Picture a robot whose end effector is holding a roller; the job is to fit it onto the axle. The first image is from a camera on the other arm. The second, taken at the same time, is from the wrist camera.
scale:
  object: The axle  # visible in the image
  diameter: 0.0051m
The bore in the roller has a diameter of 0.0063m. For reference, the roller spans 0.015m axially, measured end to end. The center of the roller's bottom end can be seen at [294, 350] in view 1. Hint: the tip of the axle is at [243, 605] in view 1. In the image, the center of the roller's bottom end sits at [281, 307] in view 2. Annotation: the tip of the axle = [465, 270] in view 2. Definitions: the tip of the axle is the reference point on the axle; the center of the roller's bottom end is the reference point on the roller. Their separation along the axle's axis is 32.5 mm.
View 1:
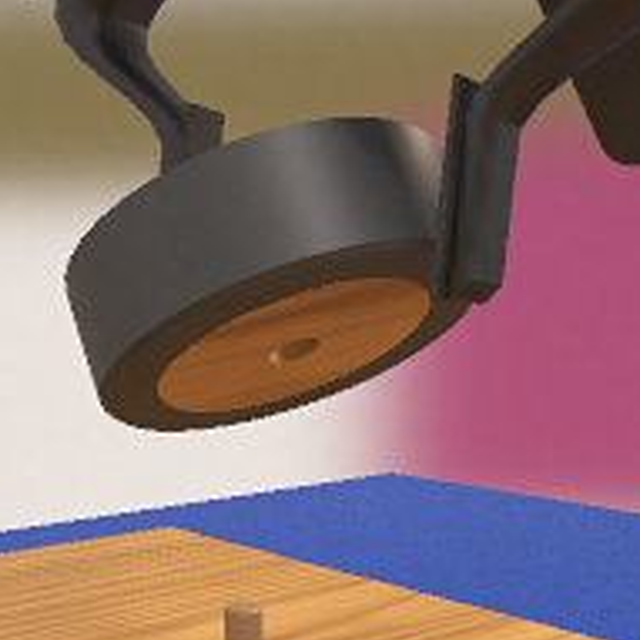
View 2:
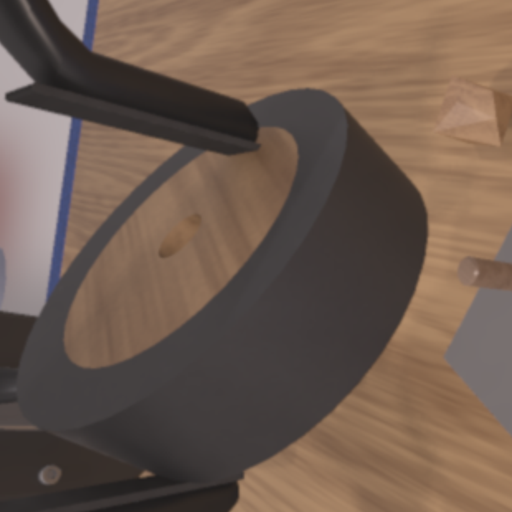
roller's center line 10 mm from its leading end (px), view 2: [218, 263]
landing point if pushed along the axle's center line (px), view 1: [295, 616]
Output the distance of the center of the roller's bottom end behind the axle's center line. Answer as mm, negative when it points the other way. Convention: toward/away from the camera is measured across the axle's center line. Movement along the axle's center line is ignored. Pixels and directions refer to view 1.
-5.2
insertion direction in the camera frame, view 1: [0.02, 0.98, 0.20]
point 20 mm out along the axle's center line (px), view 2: [365, 256]
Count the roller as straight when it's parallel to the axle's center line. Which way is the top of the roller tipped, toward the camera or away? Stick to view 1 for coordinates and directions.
away
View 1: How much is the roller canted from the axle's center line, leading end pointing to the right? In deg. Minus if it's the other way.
18
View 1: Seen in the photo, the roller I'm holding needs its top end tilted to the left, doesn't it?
No
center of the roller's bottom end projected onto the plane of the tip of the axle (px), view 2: [464, 319]
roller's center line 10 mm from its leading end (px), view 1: [268, 275]
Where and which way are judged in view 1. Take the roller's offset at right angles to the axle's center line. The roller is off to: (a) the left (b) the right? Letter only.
b
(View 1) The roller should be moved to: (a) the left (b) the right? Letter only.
a
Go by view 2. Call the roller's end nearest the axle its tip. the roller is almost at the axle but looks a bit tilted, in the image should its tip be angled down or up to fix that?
its tip should be angled up.
